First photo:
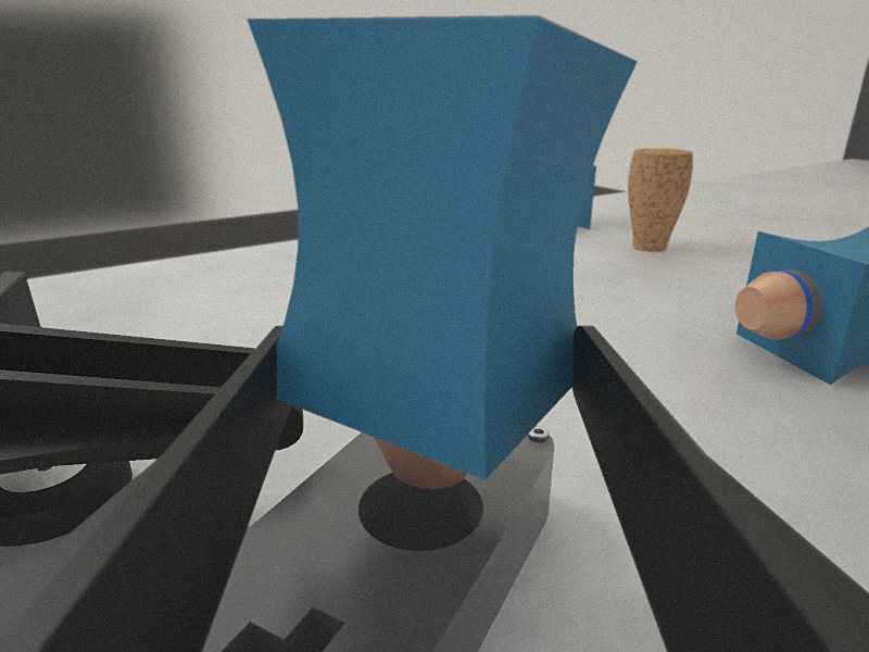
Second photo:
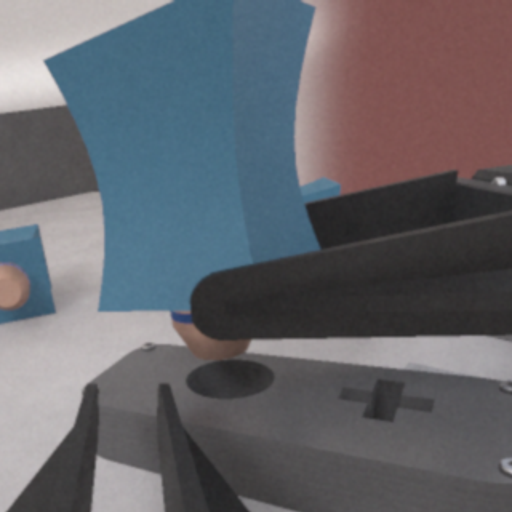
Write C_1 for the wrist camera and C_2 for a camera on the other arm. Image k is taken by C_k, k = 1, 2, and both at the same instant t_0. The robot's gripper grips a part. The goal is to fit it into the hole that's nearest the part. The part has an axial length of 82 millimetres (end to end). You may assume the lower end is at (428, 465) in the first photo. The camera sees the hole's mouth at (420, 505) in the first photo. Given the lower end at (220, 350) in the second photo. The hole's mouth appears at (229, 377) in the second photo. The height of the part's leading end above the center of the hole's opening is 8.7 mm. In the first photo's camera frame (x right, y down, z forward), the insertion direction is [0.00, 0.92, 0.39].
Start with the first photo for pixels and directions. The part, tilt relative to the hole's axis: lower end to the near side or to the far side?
Near side

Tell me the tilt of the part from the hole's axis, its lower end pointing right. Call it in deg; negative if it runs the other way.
-4

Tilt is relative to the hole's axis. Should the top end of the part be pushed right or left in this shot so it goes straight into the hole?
Left.

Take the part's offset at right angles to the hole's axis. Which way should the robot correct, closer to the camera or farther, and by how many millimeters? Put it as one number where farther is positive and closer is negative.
-2 mm

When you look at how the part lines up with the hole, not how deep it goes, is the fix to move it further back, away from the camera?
No
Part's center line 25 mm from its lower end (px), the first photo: (437, 357)
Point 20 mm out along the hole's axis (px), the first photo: (420, 425)
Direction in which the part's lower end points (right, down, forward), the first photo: [-0.07, 0.94, 0.34]
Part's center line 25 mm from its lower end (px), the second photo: (210, 267)
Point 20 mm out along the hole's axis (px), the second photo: (225, 316)
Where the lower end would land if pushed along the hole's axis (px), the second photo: (222, 375)
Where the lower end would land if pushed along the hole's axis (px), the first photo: (429, 499)
